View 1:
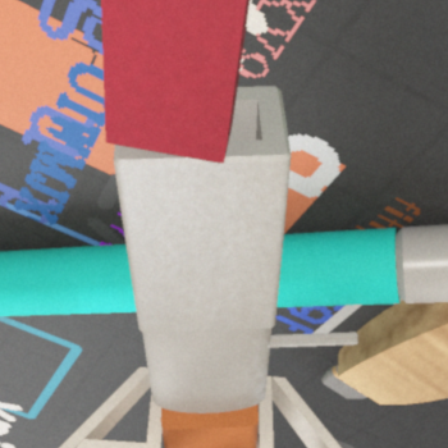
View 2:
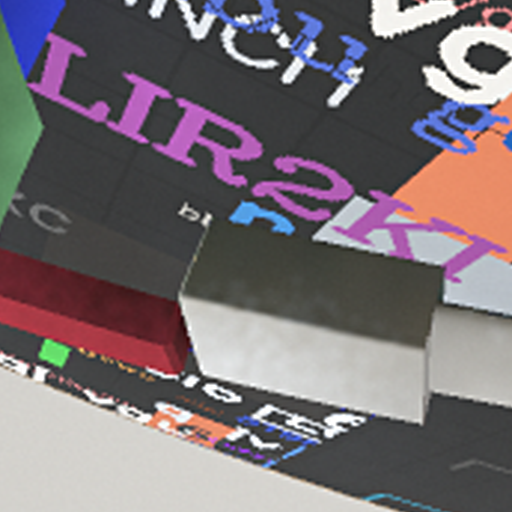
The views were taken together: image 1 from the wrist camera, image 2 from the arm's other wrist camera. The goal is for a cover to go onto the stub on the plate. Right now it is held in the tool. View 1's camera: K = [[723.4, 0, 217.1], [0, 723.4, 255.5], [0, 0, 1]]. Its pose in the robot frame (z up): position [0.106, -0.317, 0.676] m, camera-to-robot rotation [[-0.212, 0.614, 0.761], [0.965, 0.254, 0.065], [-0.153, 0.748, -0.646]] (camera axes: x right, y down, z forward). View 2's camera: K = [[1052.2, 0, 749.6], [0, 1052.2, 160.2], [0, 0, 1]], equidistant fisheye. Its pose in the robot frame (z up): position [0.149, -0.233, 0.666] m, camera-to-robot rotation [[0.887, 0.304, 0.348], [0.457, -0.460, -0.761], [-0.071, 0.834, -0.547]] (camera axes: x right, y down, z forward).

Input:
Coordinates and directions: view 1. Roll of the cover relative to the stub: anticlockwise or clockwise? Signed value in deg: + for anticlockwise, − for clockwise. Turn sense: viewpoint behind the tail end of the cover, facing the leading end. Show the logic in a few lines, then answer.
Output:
Across its leading end, its midline runs from (115, 123) to (286, 118)
Matched to the stub, that would run from (118, 113) to (286, 129)
So it's rolled about 11° clockwise
Final answer: -11
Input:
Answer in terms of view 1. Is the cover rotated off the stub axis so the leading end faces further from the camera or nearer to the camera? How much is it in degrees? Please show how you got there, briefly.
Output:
Leading end at (201, 121)
30 mm back along its center line: (207, 353)
If it were straight, that would be at (178, 349)
The difference has a component of 3.0 px nearer to the camera
At about 8.28 px/mm, that's 3.0 / 8.28 = 0.4 mm
Its tail end leans asin(0.4 / 30) = 1° that way, so its leading end points further from the camera
Final answer: 1° further
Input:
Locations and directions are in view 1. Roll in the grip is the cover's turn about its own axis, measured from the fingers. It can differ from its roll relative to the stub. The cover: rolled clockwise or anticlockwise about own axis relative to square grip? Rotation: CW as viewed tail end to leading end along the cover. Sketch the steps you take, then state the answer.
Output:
Across its leading end, its midline runs from (115, 123) to (286, 118)
Square in the fingers, that would run from (116, 120) to (286, 122)
So it's rolled about 4° clockwise
Final answer: Clockwise
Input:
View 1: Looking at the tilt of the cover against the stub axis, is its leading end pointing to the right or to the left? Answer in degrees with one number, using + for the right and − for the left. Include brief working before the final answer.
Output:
Leading end at (201, 121)
30 mm back along its center line: (207, 353)
If it were straight, that would be at (178, 349)
The difference has a component of 29.2 px to the right
At about 9.74 px/mm, that's 29.2 / 9.74 = 3.0 mm
Its tail end leans asin(3.0 / 30) = 6° that way, so its leading end points to the left
Final answer: -6
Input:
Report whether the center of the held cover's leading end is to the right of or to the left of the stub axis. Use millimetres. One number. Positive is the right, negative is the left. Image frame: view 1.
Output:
2.0
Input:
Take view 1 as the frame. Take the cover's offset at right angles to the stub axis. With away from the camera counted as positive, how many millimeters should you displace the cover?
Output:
-3.6 mm
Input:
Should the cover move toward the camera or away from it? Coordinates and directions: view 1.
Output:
toward
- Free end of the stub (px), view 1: (170, 140)
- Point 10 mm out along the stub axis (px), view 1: (164, 239)
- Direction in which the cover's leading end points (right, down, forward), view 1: [-0.01, -0.65, -0.76]
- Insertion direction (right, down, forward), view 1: [0.09, -0.64, -0.76]
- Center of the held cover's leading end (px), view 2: (204, 297)
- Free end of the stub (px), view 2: (182, 342)
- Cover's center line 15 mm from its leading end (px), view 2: (375, 335)
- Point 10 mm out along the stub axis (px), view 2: (295, 373)
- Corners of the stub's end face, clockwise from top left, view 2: (182, 313), (192, 341), (183, 369), (172, 343)
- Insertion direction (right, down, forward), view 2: [-0.94, -0.25, -0.25]
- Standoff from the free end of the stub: 1.0 mm
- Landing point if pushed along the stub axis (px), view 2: (193, 294)
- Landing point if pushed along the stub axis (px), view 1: (202, 109)
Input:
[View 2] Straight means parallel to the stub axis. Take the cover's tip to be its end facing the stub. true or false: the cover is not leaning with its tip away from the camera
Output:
false
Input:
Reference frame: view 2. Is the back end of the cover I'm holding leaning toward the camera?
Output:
Yes.
